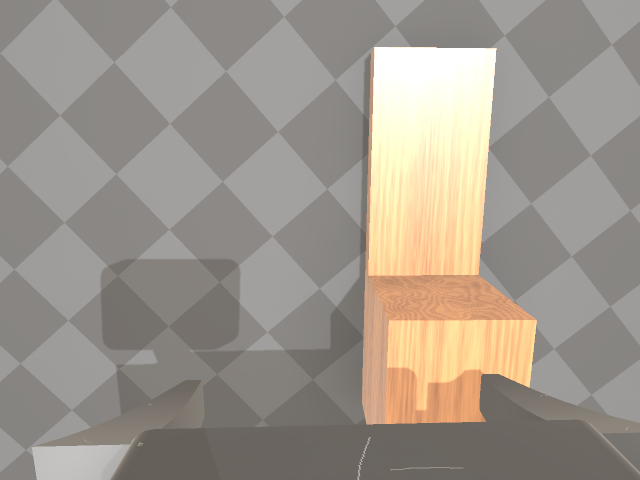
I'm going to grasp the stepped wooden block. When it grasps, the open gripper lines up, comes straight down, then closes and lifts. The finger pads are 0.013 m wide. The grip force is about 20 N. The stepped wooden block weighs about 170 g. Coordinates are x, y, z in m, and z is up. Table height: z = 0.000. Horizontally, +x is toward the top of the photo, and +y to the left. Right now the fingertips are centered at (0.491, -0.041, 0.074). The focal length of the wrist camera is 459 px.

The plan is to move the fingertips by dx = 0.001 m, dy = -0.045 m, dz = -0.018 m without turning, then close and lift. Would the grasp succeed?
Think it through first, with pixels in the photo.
Open fingertips: (338, 365) and (584, 360)
Their height above the table: 0.056 m
Way in: clear.
The fingers overlap it by 0.009 m from their tips.
Width at the pads: 0.049 m
Once gripped, the pads press on it head-on.
Weight: about 170 g
Center of mass: (430, 328), 0.002 m horizontally from the middle of where it's gripped
The pads can hold that.
Answer: Yes.
